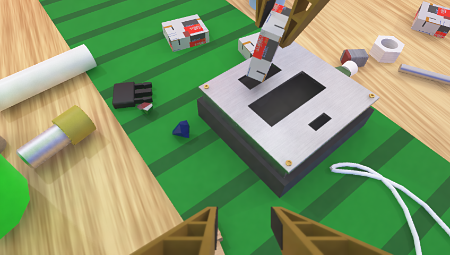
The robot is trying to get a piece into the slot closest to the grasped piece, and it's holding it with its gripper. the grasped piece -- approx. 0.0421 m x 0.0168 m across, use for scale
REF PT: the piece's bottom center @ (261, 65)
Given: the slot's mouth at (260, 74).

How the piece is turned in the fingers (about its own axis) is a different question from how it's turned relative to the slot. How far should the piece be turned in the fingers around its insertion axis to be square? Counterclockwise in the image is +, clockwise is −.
-29.1°
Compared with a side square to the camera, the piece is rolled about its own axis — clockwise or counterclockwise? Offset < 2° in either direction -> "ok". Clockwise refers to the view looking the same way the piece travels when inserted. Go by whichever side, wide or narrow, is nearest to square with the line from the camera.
Clockwise
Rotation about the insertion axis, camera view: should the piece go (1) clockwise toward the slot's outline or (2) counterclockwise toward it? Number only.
1
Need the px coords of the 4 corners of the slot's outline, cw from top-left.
(237, 79), (269, 60), (282, 70), (250, 89)
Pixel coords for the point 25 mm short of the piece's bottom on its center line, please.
(268, 44)
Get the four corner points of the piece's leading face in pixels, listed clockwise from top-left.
(259, 49), (275, 55), (263, 82), (246, 75)
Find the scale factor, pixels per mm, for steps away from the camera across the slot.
0.7
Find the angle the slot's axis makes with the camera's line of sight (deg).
47.5°
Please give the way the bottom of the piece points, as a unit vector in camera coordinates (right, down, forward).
[-0.17, 0.56, 0.81]
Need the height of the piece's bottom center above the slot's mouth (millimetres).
9.8 mm
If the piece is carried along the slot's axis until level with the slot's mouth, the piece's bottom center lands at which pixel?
(260, 72)
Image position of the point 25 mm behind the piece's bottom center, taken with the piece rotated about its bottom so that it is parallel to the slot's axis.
(264, 43)
